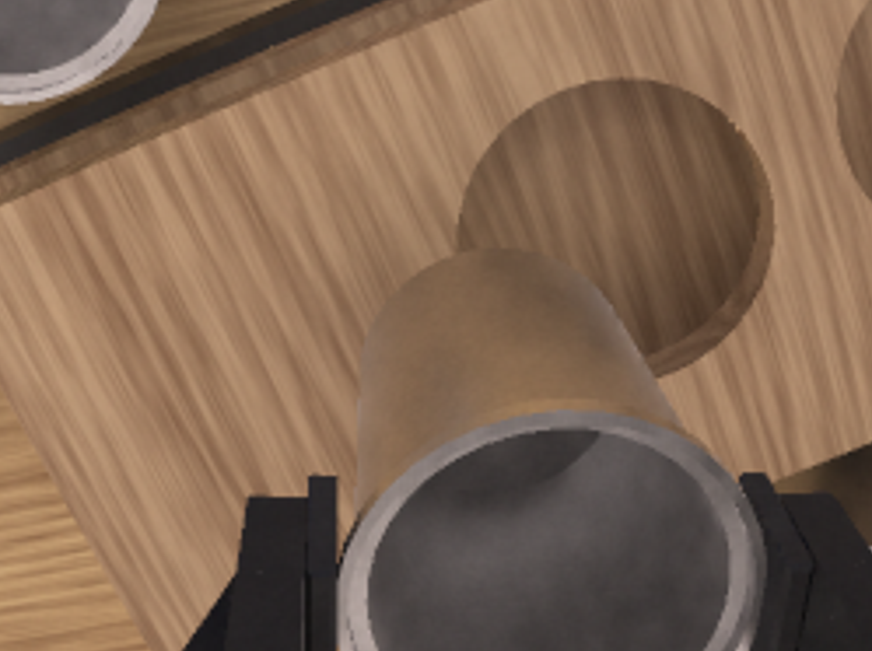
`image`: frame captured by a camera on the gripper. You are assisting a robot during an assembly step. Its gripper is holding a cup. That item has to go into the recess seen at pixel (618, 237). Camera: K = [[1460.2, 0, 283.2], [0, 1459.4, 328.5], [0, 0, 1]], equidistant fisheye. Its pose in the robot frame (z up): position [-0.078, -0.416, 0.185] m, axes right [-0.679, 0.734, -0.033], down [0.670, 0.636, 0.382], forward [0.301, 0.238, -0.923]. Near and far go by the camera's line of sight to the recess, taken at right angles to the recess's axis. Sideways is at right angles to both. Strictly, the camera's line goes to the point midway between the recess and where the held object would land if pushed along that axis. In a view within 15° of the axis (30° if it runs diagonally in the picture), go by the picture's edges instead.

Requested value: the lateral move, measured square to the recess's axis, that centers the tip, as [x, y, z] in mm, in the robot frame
[-18.2, 2.7, 0.0]

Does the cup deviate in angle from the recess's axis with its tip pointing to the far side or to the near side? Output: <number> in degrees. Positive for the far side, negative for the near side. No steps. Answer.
0

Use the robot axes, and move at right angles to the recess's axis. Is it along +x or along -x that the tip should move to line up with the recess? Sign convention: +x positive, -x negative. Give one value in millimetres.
-18.2

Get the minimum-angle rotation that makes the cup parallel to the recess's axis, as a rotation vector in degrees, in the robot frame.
[1, 0, 0]

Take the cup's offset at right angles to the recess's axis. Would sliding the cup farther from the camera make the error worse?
Yes

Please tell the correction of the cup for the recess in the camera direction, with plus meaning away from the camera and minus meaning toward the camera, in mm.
-4.8 mm

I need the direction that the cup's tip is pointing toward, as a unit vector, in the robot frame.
[0.01, -0.01, -1.00]
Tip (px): (494, 376)
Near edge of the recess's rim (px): (563, 89)
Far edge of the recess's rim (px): (667, 375)
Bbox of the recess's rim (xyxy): [456, 78, 774, 386]
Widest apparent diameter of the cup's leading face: 271 px
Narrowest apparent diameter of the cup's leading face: 244 px
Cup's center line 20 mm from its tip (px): (518, 466)
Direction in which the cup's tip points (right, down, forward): [0.02, -0.38, 0.92]
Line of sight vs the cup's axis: 25 degrees
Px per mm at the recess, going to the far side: 8.5
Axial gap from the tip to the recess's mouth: 11.7 mm
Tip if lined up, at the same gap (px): (639, 275)
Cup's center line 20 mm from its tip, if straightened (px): (516, 466)
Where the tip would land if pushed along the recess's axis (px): (484, 333)
